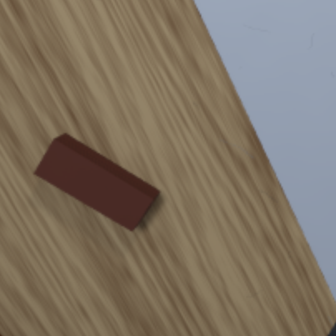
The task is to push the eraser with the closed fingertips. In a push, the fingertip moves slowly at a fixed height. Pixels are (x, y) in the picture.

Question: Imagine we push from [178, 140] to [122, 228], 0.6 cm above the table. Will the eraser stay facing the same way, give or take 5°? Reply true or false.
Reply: false
